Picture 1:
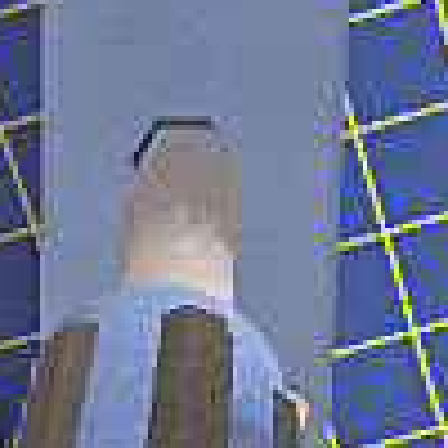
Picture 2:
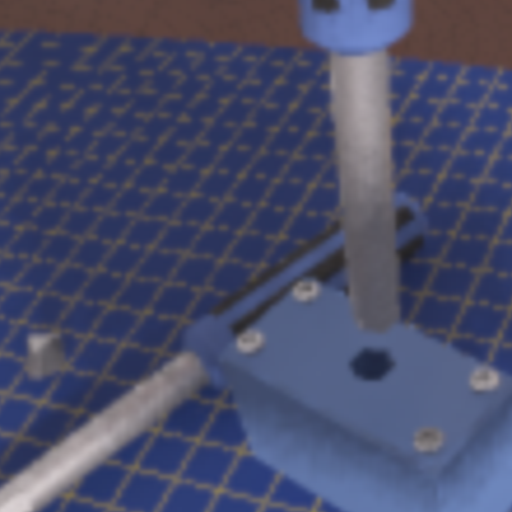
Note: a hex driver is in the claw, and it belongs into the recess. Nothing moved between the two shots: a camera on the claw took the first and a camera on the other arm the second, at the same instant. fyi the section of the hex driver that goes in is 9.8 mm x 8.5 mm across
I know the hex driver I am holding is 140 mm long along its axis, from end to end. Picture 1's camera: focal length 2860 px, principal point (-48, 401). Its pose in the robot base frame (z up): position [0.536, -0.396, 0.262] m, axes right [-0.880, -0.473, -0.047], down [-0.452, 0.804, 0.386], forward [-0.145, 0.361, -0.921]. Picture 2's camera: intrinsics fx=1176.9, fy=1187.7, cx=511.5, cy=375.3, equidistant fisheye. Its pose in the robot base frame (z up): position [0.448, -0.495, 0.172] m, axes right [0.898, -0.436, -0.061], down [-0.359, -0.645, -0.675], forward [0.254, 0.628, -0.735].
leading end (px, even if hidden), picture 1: (186, 170)
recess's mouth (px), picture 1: (181, 160)
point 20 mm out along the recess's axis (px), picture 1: (187, 227)
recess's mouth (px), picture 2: (371, 364)
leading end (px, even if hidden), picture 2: (375, 319)
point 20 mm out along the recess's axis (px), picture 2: (357, 295)
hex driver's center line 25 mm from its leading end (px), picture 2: (368, 222)
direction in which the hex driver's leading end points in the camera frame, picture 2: [-0.03, 0.68, 0.73]
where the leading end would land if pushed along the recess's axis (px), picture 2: (386, 371)
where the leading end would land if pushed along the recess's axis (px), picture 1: (182, 121)

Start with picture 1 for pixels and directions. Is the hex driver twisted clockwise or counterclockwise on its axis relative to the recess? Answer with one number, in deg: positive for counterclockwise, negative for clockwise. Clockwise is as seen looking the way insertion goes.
3

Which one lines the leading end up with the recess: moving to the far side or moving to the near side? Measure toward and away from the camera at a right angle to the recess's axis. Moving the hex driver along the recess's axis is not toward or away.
far side

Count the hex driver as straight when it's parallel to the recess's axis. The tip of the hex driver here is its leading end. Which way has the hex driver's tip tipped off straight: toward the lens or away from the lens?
Away from the lens, by 4°.

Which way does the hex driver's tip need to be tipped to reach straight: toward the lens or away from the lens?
Toward the lens, by 4°.

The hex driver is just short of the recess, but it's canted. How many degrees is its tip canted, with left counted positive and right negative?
-3°

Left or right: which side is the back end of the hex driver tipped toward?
Left

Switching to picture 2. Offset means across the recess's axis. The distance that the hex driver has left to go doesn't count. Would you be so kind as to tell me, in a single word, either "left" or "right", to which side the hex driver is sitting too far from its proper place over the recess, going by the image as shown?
right

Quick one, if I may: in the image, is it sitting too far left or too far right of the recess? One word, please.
right

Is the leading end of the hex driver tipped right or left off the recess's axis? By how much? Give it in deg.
5° left

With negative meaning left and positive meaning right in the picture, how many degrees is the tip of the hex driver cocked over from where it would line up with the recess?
-5°
